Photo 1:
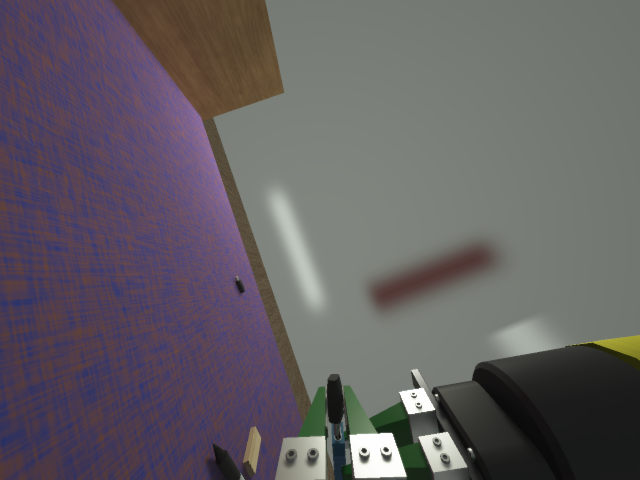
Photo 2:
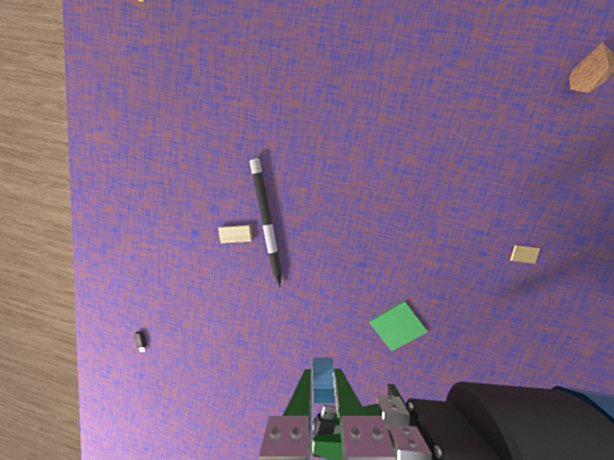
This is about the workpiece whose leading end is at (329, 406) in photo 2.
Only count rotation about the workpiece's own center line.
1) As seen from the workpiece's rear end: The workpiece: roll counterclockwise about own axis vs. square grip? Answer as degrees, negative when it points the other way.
-15
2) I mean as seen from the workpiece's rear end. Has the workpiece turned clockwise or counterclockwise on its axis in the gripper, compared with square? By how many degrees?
clockwise, 15 deg
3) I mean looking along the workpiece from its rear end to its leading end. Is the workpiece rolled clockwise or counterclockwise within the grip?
clockwise
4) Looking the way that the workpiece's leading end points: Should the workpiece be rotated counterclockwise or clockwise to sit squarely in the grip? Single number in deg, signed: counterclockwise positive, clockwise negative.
15
